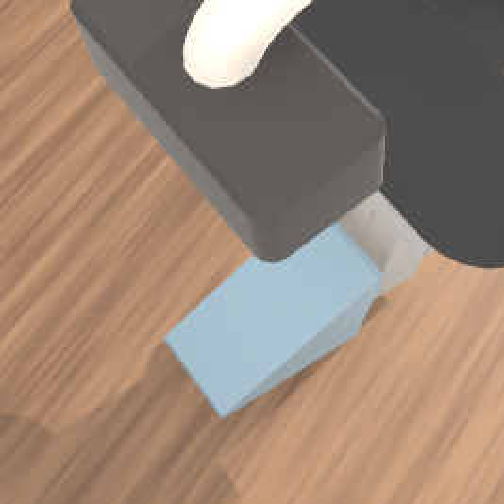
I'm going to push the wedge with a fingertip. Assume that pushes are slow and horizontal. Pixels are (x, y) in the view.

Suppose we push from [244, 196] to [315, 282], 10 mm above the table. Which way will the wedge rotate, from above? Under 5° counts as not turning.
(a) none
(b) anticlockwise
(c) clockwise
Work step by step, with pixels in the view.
In the view, it goes mostly down.
The center of mass is at [285, 307]. Projected to the push's height, it's at [283, 312].
The push's line passes right of the center of mass.
Pushing down, right of the center of mass, turns it clockwise.
Answer: c
